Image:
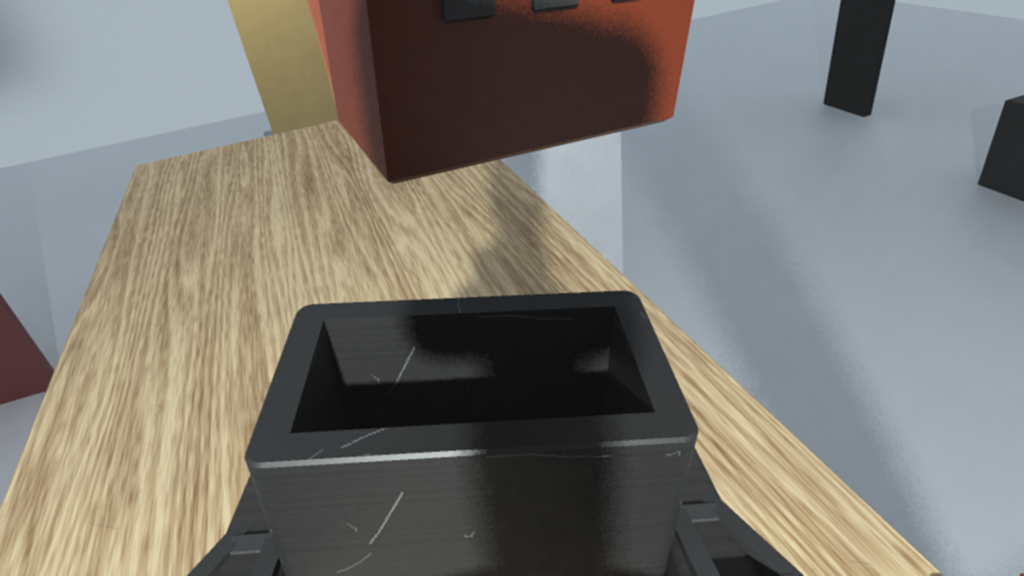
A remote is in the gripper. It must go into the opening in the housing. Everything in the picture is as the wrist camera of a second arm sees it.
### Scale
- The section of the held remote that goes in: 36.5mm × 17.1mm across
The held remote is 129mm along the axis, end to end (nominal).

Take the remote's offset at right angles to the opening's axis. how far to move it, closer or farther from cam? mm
closer, 14 mm
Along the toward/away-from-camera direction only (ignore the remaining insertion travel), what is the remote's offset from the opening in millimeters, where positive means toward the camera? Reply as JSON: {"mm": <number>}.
{"mm": -14}
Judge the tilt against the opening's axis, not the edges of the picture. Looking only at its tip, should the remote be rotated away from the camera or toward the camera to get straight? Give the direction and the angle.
Toward the camera, 4°
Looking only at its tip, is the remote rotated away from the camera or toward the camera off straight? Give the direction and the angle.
Away from the camera, 4°
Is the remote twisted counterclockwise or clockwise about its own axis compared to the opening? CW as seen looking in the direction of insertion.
counterclockwise
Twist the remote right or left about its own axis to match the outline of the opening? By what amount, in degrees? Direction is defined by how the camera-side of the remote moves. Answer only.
left, 24 degrees
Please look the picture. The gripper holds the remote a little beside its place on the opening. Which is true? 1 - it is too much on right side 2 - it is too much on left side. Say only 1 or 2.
1
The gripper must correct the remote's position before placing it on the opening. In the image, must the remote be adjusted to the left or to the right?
To the left
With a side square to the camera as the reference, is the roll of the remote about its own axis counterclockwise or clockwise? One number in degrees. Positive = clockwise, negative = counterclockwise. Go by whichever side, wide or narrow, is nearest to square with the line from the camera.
-29
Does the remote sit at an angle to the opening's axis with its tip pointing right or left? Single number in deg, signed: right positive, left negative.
-1
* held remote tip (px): [508, 125]
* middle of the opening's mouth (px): [473, 361]
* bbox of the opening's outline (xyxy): [290, 306, 655, 433]
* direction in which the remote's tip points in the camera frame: [-0.02, 0.79, 0.61]
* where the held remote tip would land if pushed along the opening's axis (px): [508, 298]
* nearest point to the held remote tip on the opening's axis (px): [465, 170]
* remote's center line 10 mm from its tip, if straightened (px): [508, 37]
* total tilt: 5 degrees
